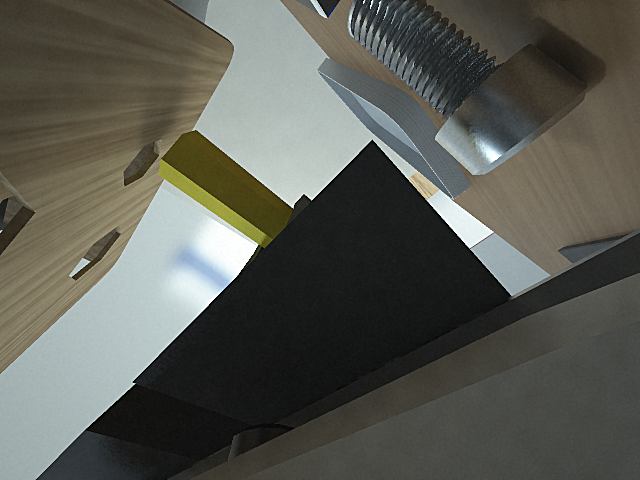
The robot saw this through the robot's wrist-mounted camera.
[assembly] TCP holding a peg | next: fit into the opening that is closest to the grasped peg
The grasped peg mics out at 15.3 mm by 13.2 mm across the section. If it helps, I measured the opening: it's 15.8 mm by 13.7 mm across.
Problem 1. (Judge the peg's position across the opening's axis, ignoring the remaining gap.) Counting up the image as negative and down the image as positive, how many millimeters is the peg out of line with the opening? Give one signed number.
-7.3 mm
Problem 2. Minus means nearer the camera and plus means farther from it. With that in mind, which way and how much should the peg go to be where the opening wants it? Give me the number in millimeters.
+3.7 mm
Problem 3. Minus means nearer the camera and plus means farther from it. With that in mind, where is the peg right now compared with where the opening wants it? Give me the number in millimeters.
-3.7 mm
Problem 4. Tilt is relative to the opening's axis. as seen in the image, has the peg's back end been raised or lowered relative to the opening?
it's been lowered.
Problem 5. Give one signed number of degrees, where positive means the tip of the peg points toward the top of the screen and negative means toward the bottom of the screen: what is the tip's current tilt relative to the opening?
2
